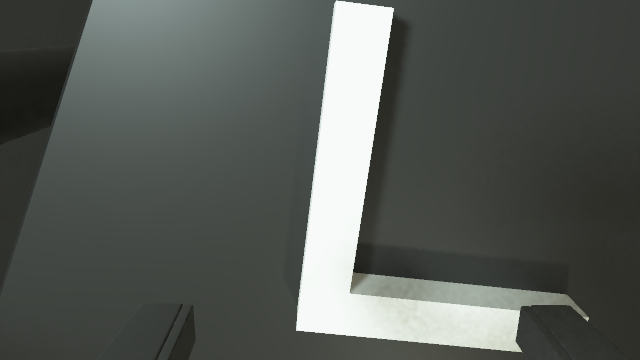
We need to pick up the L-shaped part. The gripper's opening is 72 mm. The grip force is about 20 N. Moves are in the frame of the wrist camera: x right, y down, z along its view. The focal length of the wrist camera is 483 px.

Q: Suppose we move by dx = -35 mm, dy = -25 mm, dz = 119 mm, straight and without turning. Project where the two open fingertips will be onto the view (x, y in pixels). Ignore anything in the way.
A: [186, 194] and [340, 195]

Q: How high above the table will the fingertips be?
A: 11 mm

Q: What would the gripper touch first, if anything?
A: The L-shaped part
